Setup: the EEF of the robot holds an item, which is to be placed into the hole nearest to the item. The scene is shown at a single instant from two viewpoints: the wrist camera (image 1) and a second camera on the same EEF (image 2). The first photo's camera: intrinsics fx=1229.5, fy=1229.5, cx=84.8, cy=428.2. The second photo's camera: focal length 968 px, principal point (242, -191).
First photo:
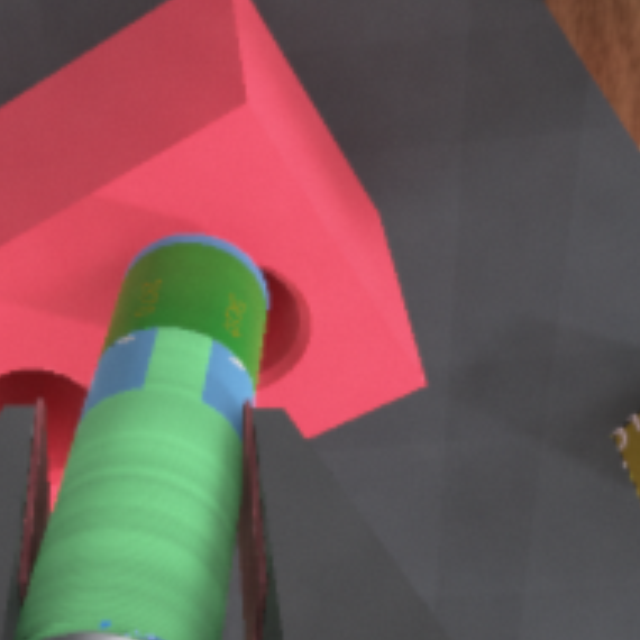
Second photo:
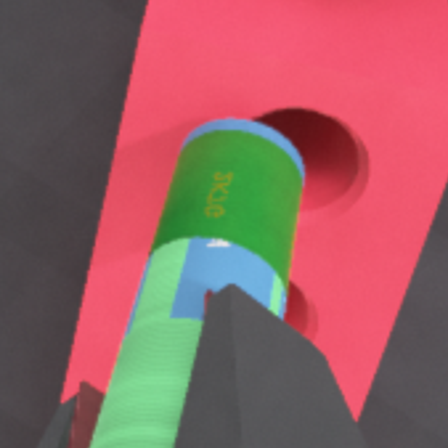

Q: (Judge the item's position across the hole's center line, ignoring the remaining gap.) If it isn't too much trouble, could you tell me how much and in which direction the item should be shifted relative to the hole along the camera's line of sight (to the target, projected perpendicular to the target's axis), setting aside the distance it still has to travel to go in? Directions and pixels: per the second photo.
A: 1 mm away from the camera
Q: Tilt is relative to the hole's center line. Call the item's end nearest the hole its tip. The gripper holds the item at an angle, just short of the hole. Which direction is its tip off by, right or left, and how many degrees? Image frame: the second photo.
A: Right, 7 degrees
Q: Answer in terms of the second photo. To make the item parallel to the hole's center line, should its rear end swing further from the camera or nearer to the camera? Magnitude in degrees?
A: Nearer, 5 deg
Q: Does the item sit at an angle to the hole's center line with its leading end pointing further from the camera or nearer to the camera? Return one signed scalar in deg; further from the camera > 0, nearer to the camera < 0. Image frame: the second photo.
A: -5
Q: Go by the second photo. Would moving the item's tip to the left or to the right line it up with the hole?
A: Right
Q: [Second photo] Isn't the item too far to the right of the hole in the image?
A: No
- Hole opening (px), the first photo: (227, 331)
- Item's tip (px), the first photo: (194, 295)
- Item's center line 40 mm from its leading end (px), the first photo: (129, 590)
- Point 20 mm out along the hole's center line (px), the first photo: (238, 463)
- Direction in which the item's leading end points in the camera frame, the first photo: [0.19, -0.62, 0.76]
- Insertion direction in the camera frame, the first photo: [0.04, -0.65, 0.76]
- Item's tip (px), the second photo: (241, 164)
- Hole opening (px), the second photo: (295, 167)
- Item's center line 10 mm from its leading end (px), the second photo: (225, 237)
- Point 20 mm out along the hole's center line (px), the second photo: (296, 314)
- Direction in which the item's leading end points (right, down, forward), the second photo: [0.17, -0.43, 0.89]
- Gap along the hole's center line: 1 mm
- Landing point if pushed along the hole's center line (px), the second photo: (242, 157)
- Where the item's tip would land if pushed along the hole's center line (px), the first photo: (194, 288)
